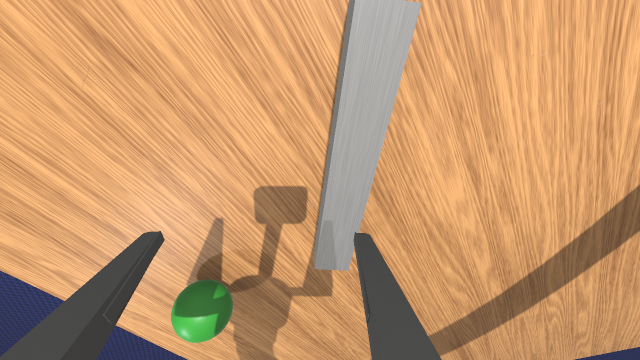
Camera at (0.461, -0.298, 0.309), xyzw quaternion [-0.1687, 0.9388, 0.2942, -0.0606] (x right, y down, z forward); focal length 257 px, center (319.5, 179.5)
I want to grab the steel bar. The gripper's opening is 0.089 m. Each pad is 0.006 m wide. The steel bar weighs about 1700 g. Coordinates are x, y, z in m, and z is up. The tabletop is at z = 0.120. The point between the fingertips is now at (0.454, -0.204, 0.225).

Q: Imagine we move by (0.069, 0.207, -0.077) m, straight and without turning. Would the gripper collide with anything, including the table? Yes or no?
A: Yes

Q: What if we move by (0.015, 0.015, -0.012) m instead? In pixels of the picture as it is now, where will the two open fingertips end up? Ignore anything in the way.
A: (143, 230) and (314, 231)

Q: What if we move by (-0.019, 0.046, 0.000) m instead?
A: (196, 295) and (350, 295)

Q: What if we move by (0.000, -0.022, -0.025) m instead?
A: (188, 169) and (366, 171)

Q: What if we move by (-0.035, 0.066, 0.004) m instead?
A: (217, 322) and (361, 322)

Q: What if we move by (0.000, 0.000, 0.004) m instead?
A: (158, 241) and (355, 242)

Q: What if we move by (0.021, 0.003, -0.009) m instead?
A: (125, 215) and (310, 216)

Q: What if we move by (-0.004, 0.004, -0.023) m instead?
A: (191, 210) and (353, 211)
